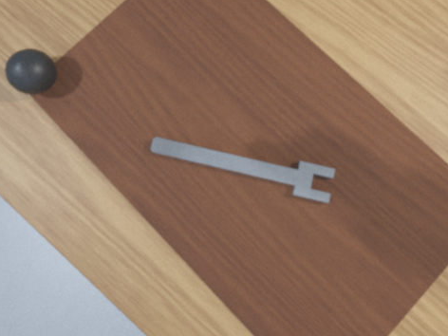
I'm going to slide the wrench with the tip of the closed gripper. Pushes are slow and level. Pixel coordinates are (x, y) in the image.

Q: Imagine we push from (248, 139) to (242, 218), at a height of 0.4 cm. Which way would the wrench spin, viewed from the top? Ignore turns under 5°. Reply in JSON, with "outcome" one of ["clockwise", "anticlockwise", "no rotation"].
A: {"outcome": "anticlockwise"}
